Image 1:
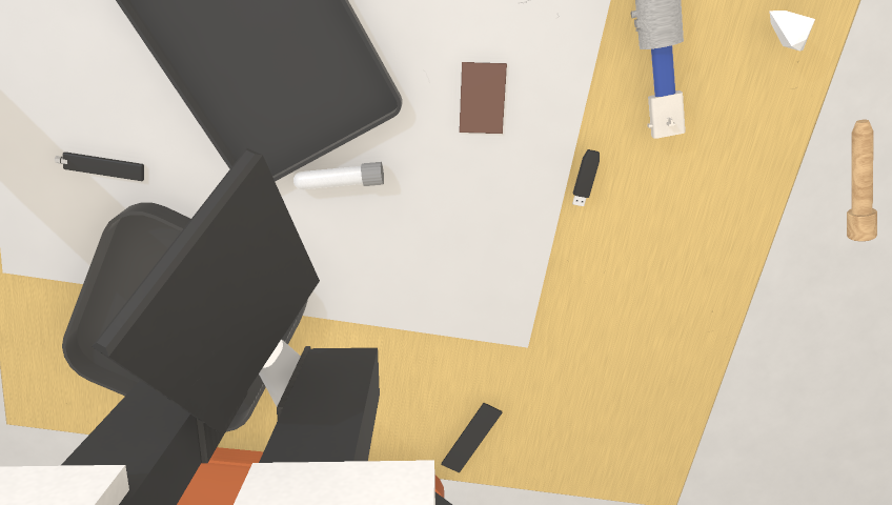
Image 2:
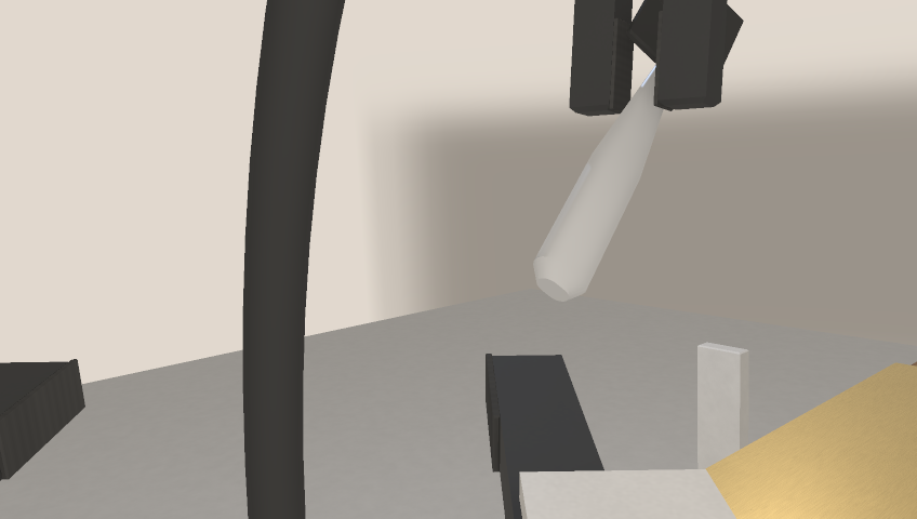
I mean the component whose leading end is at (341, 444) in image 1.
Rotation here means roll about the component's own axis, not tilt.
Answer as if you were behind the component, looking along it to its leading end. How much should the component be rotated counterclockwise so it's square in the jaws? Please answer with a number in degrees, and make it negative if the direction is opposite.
28
